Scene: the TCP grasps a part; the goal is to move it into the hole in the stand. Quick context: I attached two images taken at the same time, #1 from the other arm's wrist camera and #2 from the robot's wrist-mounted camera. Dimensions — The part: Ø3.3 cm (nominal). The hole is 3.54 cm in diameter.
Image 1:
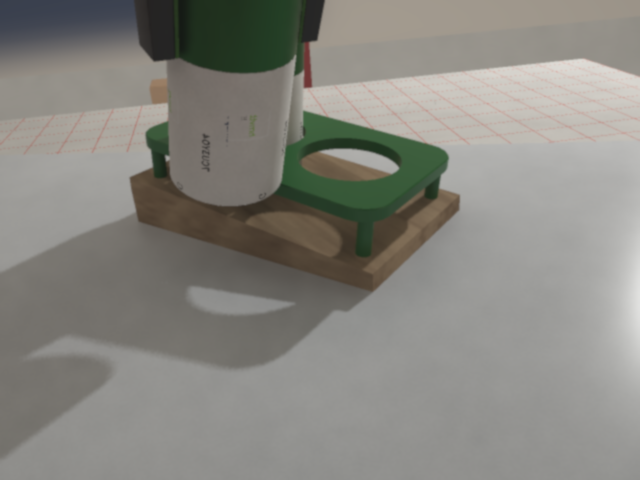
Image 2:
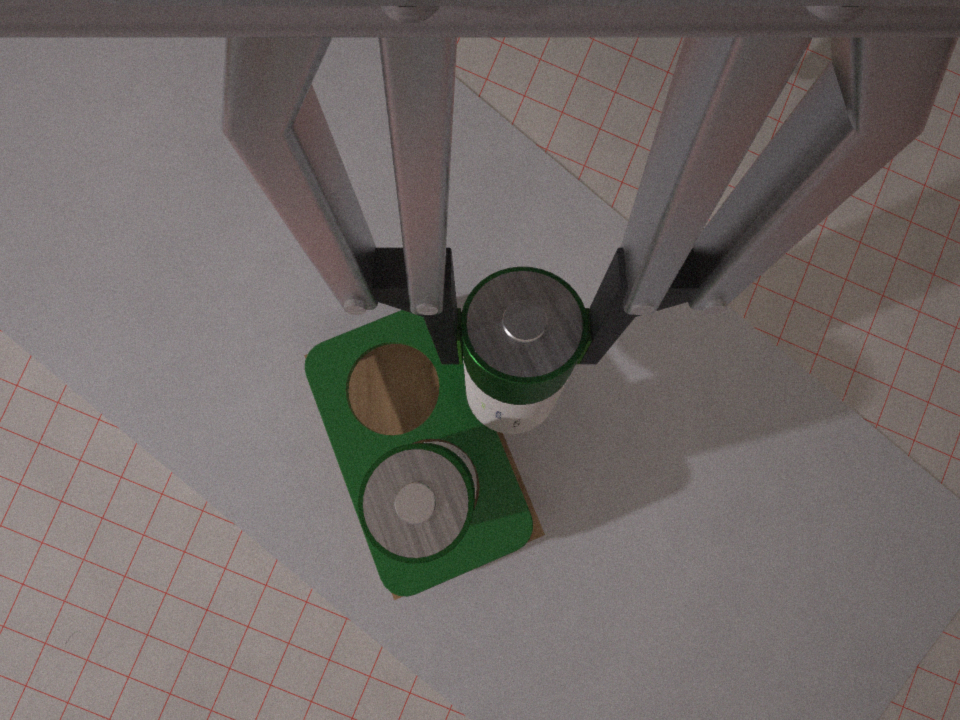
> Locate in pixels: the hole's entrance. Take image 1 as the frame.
(349, 157)
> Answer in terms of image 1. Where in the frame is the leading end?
(226, 172)
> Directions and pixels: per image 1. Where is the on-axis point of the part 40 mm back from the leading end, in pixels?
(232, 44)
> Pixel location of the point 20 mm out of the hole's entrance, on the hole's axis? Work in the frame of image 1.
(353, 99)
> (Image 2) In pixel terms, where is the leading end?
(511, 389)
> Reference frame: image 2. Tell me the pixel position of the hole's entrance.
(392, 387)
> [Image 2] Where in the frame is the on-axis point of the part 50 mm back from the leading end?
(521, 338)
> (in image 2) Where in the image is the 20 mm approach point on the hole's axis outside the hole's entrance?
(382, 382)
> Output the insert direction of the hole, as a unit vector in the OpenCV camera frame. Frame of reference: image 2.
[0.01, 0.15, 0.99]
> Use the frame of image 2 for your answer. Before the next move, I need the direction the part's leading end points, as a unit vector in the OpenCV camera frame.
[0.00, 0.34, 0.94]
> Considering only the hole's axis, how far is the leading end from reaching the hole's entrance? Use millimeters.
4.2 mm
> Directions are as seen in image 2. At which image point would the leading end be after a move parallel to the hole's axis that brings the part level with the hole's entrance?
(510, 390)
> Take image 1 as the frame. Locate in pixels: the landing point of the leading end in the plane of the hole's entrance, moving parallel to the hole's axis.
(227, 185)
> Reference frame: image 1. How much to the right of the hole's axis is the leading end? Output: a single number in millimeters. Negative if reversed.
-38.7
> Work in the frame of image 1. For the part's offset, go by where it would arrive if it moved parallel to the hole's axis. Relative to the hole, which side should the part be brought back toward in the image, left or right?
Right
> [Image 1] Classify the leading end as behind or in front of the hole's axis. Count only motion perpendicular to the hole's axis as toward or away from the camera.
In front
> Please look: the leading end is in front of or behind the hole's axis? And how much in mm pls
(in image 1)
In front, 22.0 mm
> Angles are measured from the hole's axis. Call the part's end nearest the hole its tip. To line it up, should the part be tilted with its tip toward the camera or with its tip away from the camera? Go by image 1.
Tilt it 10° with its tip toward the camera.
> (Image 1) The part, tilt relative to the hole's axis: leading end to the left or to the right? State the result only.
Left
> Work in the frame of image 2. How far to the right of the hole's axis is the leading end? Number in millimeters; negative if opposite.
+44.5
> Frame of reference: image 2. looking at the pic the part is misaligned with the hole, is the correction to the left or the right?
to the left
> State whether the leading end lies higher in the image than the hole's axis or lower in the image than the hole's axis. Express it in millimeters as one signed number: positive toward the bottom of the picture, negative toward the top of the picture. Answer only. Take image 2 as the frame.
+1.1
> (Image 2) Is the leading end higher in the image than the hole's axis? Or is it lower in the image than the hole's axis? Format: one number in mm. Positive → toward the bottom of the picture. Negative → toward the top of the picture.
+1.1
